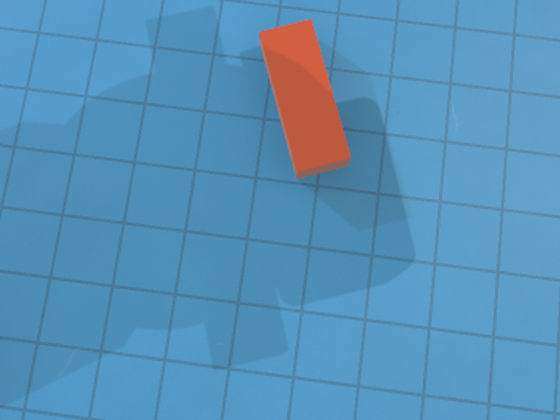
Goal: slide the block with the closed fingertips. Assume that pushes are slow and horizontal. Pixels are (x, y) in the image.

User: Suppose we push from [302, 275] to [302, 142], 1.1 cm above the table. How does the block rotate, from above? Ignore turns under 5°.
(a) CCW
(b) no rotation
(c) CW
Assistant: b
